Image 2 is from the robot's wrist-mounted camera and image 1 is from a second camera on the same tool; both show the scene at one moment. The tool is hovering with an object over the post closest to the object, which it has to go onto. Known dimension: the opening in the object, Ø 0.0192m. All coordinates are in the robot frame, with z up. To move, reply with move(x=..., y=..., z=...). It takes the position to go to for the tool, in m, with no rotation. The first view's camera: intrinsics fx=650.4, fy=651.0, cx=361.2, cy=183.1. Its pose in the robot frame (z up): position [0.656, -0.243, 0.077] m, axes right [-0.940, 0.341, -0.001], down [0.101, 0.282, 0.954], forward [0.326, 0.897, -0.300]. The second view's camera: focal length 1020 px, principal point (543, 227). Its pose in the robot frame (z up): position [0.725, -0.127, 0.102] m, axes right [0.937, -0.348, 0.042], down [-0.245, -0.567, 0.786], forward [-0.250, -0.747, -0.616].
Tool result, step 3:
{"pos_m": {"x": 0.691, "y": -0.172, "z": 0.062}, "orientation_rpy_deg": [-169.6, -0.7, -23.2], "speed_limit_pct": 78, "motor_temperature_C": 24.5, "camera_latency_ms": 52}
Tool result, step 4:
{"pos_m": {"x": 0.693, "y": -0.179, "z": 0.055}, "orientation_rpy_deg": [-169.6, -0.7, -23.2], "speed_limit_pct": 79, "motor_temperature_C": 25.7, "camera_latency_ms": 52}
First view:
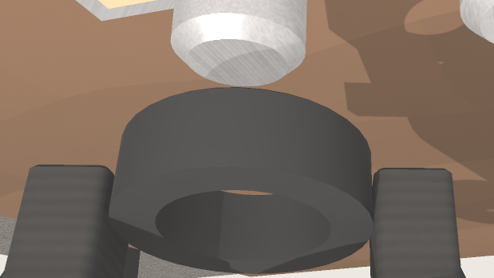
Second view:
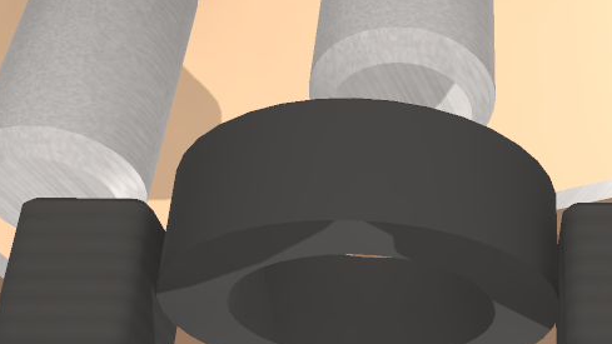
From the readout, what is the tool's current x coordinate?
0.693
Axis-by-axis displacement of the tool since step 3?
{"x": 0.002, "y": -0.007, "z": -0.007}
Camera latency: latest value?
52 ms
